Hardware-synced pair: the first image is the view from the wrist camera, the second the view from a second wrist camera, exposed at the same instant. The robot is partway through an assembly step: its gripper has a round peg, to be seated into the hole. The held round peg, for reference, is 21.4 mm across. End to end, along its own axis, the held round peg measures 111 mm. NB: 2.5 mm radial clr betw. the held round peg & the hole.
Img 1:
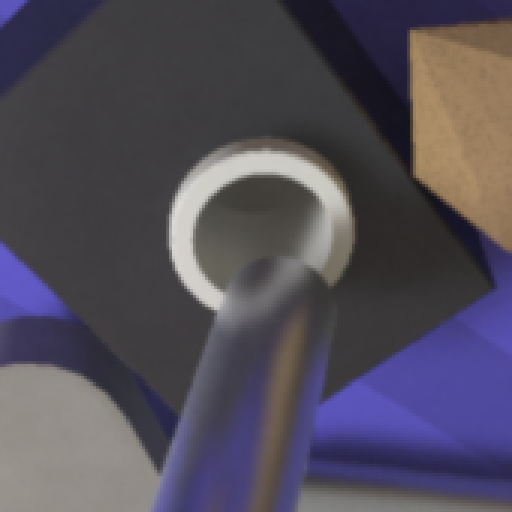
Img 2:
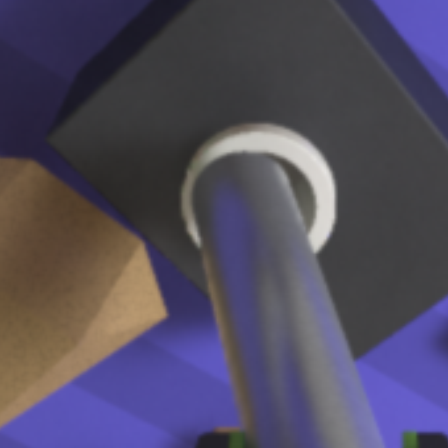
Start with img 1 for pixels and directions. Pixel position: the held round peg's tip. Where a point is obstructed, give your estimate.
[280, 305]
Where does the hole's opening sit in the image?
[262, 240]
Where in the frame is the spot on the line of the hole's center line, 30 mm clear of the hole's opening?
[269, 327]
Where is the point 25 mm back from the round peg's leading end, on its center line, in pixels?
[261, 374]
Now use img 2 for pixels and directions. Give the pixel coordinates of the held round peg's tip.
[239, 193]
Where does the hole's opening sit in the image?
[258, 207]
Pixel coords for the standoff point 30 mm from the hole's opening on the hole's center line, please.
[252, 271]
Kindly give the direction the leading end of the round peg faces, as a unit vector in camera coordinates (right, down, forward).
[-0.19, -0.66, 0.73]
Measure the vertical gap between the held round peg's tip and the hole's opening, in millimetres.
10.1 mm
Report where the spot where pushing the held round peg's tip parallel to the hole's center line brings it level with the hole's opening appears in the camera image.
[242, 174]
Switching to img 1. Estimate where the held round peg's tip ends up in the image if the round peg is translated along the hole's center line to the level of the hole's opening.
[277, 277]
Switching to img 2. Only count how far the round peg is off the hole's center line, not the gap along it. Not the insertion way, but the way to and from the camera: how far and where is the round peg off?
7.3 mm too close to the camera
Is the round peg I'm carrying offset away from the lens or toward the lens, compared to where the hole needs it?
It's offset toward the lens.
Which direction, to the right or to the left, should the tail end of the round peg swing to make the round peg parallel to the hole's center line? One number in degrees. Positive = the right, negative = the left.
-11
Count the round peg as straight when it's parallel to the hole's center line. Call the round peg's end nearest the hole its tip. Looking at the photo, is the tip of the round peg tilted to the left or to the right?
To the left.
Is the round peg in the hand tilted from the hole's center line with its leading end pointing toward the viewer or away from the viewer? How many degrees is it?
toward, 2°
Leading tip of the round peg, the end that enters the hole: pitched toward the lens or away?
Toward the lens
